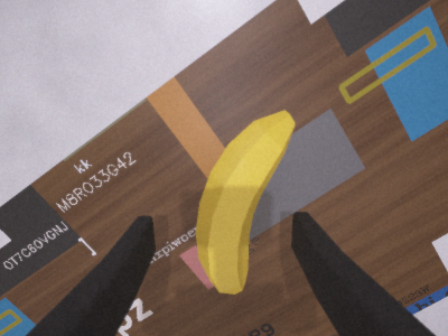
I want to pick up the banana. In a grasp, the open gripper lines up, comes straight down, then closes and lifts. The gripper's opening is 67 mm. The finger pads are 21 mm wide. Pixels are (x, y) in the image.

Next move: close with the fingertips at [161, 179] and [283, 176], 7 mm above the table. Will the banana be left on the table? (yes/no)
no
